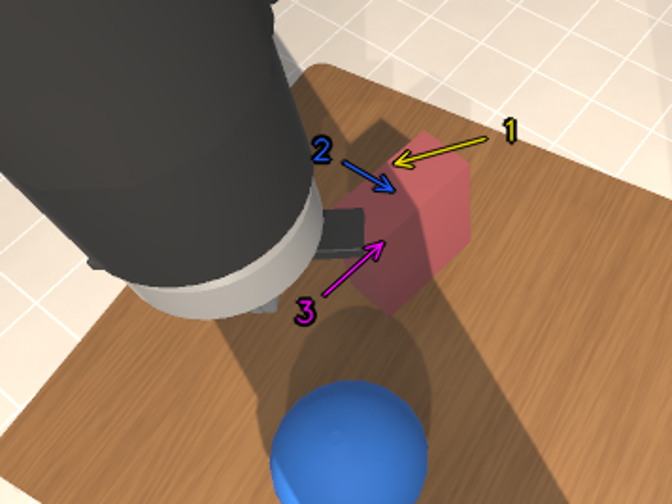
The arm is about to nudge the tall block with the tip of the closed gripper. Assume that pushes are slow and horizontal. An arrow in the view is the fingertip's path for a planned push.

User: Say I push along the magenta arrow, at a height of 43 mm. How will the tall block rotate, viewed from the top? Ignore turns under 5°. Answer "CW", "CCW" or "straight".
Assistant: straight
